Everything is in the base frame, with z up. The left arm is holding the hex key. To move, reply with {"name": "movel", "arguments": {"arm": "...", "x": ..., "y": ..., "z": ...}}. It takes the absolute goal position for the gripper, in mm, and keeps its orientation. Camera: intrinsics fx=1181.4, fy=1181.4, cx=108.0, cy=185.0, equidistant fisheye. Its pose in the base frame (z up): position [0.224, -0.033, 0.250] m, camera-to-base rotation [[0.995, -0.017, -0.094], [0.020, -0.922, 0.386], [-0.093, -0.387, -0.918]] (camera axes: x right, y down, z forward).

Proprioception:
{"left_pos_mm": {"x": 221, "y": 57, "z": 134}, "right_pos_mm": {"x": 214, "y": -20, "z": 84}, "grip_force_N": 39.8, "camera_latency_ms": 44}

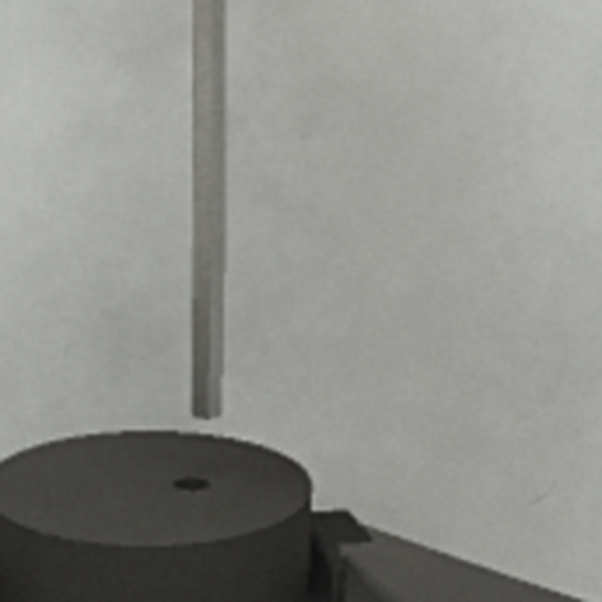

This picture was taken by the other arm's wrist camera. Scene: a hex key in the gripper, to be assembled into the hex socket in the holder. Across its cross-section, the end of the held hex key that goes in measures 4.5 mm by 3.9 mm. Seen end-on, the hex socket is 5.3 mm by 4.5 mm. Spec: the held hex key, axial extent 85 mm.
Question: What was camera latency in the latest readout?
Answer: 44 ms
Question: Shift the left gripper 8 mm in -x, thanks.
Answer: {"name": "movel", "arguments": {"arm": "left", "x": 213, "y": 57, "z": 134}}
